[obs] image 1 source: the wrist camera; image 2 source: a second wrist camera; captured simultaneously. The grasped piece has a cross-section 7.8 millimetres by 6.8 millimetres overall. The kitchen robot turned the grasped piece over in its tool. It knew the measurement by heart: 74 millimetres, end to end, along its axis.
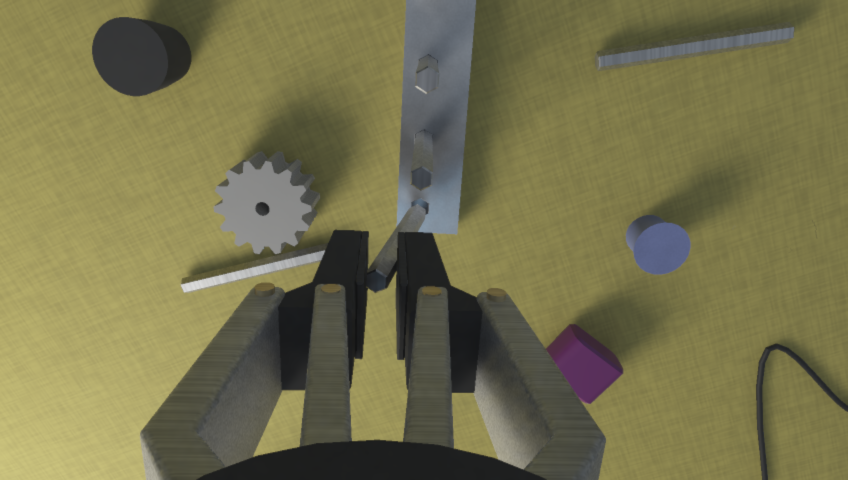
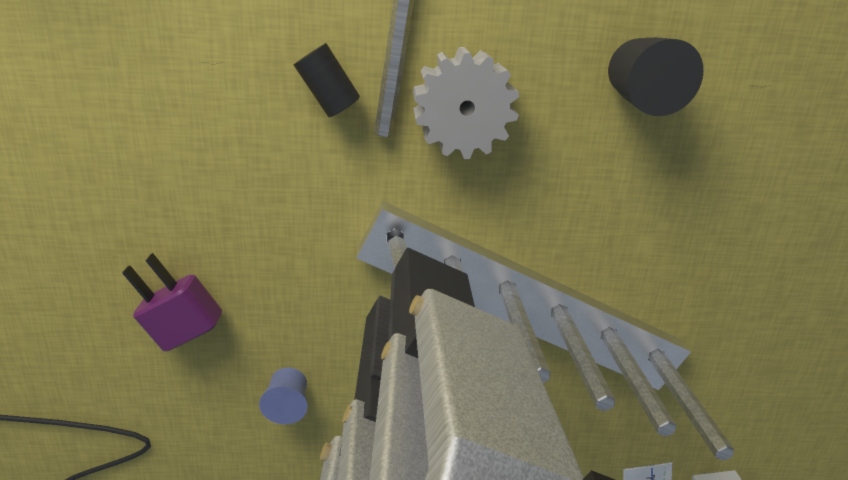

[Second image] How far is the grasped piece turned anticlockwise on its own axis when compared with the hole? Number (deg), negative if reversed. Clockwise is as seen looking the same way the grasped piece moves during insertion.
0

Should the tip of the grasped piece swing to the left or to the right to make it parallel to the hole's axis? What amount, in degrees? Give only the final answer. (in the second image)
right, 5°

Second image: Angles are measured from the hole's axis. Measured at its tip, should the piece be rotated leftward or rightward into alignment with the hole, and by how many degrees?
Rightward, 5°

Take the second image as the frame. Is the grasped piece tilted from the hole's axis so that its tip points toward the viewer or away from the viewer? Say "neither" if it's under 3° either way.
away
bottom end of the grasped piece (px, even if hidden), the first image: x=417, y=213
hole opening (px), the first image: x=419, y=207
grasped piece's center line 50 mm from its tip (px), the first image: x=392, y=254
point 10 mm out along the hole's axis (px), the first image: x=419, y=214
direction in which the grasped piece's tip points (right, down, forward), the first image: [0.17, -0.31, 0.93]
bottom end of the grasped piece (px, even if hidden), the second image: x=396, y=244
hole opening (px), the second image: x=395, y=237
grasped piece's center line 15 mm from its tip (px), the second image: x=400, y=255
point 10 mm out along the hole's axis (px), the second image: x=395, y=247
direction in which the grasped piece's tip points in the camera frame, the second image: [-0.12, -0.30, 0.95]
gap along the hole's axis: 8 mm
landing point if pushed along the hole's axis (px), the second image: x=396, y=236
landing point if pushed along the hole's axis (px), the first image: x=417, y=207

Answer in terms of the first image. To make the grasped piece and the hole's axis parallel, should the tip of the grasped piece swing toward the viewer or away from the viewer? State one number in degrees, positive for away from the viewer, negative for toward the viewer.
-1

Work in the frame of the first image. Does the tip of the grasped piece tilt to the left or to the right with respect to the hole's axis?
right
